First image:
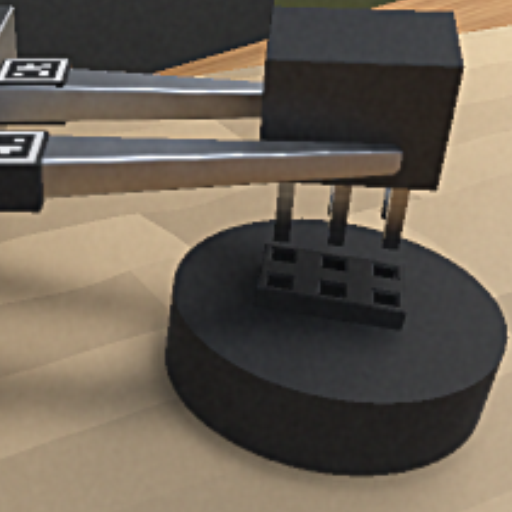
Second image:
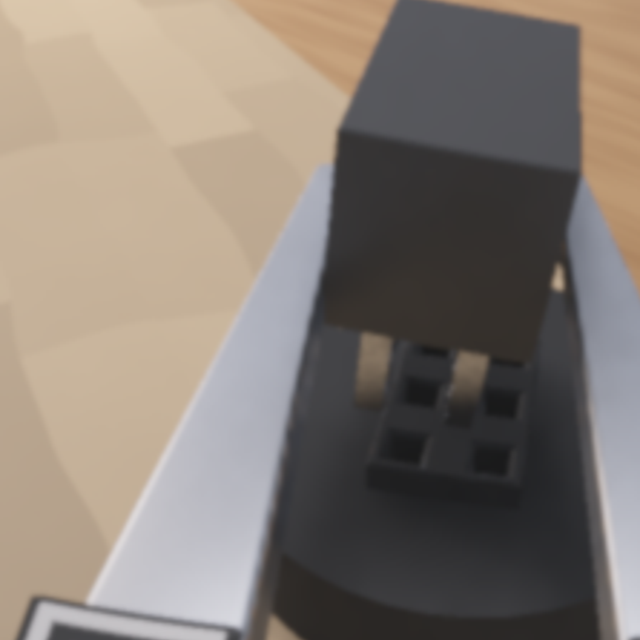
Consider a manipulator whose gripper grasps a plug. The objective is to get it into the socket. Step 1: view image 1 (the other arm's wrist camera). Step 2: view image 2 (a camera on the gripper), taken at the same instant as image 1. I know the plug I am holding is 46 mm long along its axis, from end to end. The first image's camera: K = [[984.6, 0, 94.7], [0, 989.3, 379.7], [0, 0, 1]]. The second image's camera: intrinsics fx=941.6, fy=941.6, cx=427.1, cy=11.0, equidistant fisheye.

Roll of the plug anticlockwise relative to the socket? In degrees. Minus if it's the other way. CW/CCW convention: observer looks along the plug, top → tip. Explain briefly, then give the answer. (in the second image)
Across its tip, its midline runs from (373, 338) to (480, 358)
Matched to the socket, that would run from (373, 336) to (480, 360)
So it's rolled about 2° anticlockwise
So: 2

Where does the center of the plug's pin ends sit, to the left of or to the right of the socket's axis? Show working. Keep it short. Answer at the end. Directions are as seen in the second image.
Tip at (426, 348), socket at (461, 397)
Gap along the axis ≈ 9.9 mm
Pushed straight in, it lands at (424, 399)
Its miss has a component of 36.7 px to the left
Scale that way ≈ 6.76 px/mm
Offset = 36.7 / 6.76 = 5.4 mm
So: Left

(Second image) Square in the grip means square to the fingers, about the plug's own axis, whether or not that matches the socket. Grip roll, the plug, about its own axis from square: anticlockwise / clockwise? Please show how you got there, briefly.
Across its tip, its midline runs from (373, 338) to (480, 358)
Square in the fingers, that would run from (372, 342) to (481, 354)
So it's rolled about 6° clockwise
So: Clockwise

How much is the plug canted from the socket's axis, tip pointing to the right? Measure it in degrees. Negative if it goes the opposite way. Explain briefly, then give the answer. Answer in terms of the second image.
Tip at (426, 348)
30 mm back along its center line: (457, 178)
If it were straight, that would be at (435, 165)
The difference has a component of 23.5 px to the right
At about 7.96 px/mm, that's 23.5 / 7.96 = 3.0 mm
Its top leans asin(3.0 / 30) = 6° that way, so its tip points to the left
So: -6

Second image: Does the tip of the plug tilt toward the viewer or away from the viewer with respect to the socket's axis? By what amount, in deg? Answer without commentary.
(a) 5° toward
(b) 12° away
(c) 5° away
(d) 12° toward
c

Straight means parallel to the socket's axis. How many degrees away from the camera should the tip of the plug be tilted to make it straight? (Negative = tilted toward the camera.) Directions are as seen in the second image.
-5°

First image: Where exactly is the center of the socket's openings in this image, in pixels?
(332, 275)

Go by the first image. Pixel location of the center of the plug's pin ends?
(335, 226)

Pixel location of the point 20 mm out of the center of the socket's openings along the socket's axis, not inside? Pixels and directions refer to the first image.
(350, 197)

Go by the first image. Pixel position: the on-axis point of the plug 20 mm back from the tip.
(346, 148)

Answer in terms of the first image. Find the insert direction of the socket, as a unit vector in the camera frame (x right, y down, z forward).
[-0.05, 0.79, 0.61]

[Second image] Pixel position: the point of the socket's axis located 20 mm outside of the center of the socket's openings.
(469, 290)

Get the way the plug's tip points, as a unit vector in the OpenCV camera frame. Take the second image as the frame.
[-0.13, 0.91, 0.40]

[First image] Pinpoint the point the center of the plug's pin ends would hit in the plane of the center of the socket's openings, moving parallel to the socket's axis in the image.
(327, 263)

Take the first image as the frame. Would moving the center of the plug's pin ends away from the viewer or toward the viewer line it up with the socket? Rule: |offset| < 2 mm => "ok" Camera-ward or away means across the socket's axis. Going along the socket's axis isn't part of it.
Toward

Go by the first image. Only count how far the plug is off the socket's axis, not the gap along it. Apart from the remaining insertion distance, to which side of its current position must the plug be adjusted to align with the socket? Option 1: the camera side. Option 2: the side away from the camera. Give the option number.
1
